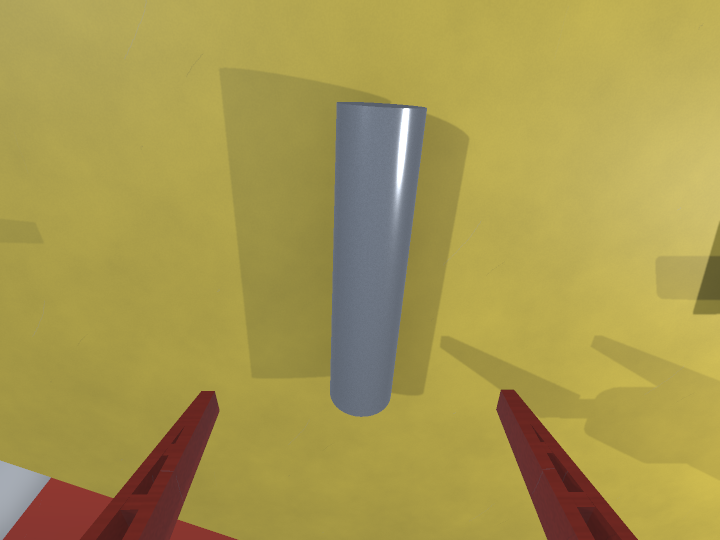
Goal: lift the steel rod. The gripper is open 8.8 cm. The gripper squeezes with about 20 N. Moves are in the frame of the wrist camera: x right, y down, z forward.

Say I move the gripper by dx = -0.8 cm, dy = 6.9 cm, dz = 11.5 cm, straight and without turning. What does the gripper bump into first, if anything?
Nothing

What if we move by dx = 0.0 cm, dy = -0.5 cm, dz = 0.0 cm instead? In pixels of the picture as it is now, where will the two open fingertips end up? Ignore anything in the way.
[217, 384] and [498, 383]

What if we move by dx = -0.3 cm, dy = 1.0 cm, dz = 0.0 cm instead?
[206, 431] and [487, 430]

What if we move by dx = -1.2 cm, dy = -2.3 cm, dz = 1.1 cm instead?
[195, 322] and [452, 321]

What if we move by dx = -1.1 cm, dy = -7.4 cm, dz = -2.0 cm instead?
[143, 140] and [483, 140]
